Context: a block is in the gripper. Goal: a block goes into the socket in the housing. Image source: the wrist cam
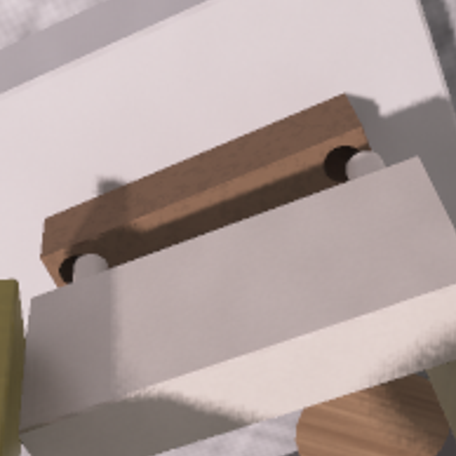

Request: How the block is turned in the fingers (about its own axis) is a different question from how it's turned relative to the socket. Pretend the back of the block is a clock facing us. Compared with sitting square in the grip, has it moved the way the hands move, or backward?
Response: It has moved backward, 22°.

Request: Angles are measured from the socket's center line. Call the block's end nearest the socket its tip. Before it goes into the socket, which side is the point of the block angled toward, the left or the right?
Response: It's angled toward the right.

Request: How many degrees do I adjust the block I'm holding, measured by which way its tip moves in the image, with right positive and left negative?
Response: -2°

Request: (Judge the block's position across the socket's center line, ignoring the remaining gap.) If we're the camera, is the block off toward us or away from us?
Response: toward us

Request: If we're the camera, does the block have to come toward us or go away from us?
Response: away from us

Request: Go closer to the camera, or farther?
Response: Farther.

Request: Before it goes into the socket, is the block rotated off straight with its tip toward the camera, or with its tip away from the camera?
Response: It's rotated with its tip toward the camera.

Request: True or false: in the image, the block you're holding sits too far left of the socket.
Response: False

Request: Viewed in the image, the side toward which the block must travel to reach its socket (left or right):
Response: Left

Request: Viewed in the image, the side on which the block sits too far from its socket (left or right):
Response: Right
